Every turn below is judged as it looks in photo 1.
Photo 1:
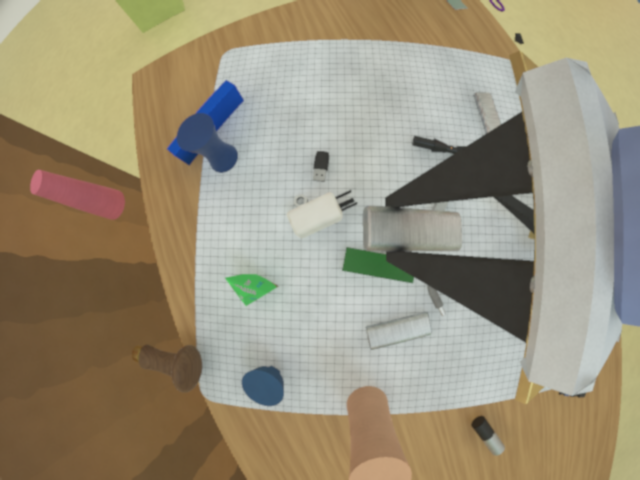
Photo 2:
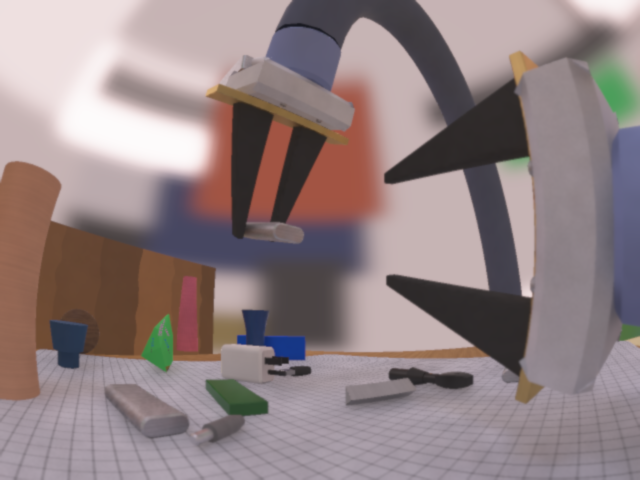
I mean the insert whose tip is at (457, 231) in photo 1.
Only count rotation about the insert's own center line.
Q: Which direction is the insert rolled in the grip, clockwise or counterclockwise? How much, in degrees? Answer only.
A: counterclockwise, 6°

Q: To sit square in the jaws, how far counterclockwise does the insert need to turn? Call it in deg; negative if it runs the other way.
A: -6
